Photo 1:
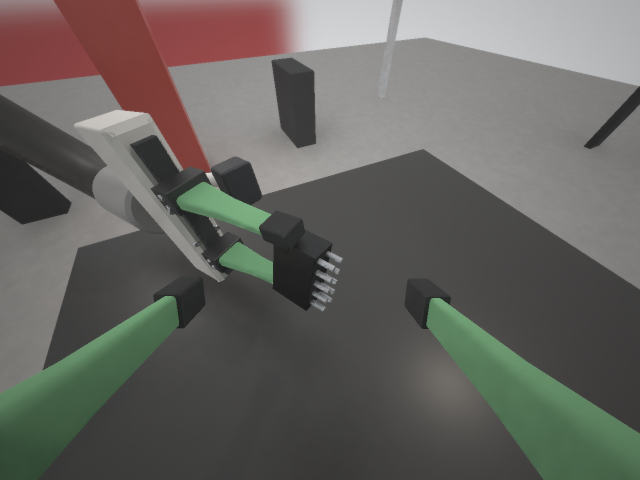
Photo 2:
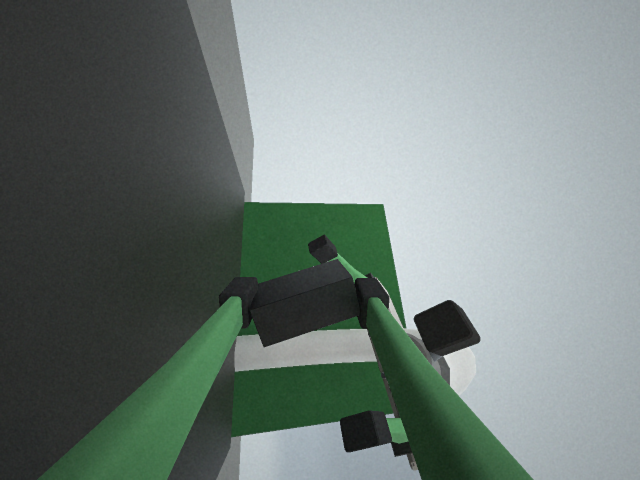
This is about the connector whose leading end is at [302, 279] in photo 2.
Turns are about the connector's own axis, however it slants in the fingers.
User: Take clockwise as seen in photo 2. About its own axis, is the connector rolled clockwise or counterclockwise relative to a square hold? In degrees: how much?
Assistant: counterclockwise, 17 degrees
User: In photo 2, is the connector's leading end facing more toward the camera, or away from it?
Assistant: away
